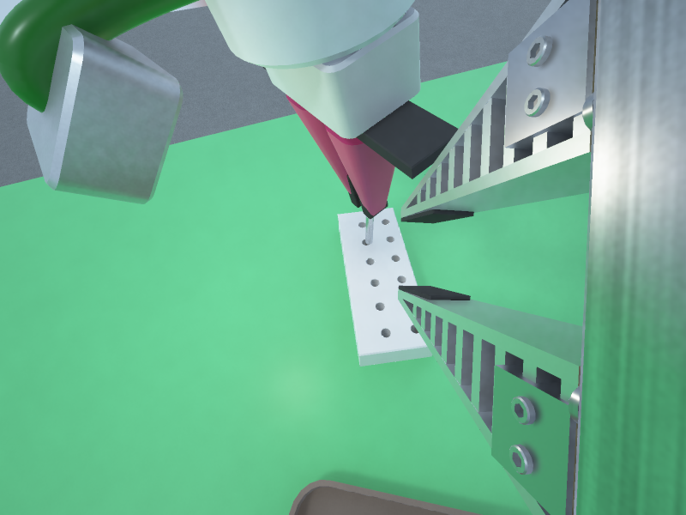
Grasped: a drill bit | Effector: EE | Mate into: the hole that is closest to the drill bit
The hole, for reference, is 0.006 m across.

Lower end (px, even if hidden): [369, 241]
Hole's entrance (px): [366, 242]
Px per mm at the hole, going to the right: 1.3
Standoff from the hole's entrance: 1.8 mm
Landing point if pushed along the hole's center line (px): [369, 243]
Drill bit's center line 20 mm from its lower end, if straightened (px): [369, 223]

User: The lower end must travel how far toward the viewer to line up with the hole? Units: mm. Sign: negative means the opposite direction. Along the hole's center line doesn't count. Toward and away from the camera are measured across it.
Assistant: -1.3

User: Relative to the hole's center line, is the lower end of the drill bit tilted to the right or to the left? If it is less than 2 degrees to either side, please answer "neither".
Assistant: neither
